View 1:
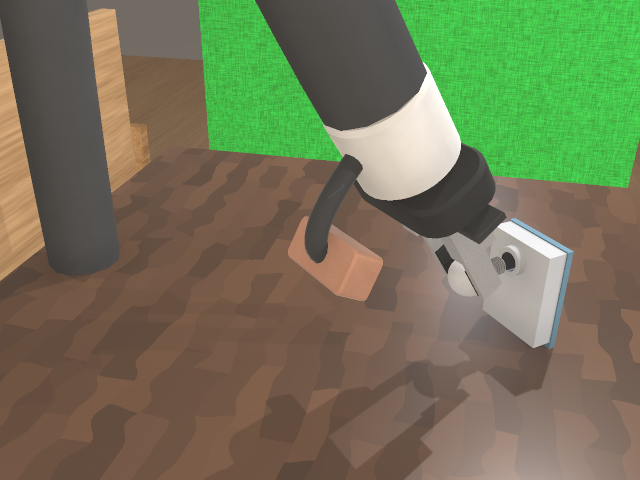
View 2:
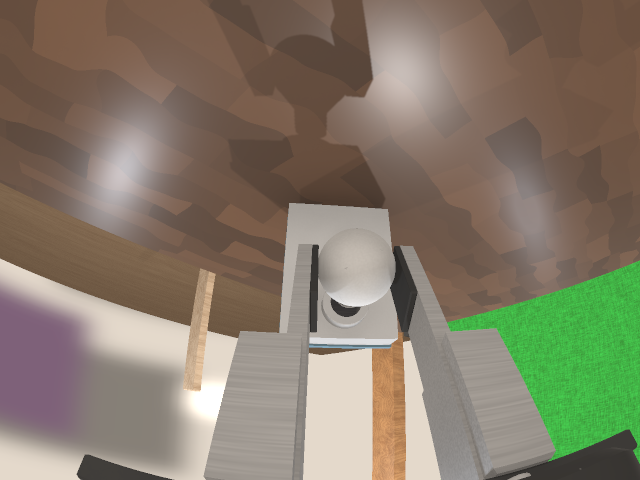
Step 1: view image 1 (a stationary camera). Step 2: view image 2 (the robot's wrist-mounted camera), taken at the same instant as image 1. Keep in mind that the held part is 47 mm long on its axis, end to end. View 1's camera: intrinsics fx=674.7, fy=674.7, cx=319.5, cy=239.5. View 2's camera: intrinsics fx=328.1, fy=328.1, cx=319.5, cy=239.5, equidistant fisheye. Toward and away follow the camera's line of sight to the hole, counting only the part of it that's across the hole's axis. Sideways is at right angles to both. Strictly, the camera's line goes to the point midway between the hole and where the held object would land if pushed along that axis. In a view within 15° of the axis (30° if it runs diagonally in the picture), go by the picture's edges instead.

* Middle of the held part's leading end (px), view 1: [499, 265]
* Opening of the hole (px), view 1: [508, 261]
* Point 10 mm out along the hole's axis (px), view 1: [498, 264]
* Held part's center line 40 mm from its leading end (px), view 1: [459, 279]
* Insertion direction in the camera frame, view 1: [0.89, -0.21, 0.41]
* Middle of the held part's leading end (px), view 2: [349, 294]
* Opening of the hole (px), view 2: [346, 301]
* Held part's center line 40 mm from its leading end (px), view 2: [358, 258]
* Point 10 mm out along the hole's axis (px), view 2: [349, 295]
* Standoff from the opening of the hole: 8 mm
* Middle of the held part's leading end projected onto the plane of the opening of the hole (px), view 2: [346, 300]
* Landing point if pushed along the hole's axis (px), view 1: [508, 262]
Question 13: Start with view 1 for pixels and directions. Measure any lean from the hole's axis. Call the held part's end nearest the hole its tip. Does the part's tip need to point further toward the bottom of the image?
Yes
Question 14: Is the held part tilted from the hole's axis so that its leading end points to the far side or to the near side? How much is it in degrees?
Far side, 3°
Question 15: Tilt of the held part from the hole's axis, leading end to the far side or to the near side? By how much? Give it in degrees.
Far side, 3°
